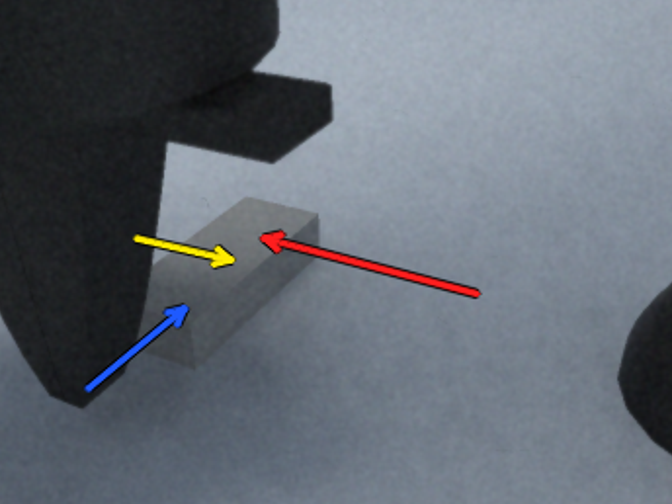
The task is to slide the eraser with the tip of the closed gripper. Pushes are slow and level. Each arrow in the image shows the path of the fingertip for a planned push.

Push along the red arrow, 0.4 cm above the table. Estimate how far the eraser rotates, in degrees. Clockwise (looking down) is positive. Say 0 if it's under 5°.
-31
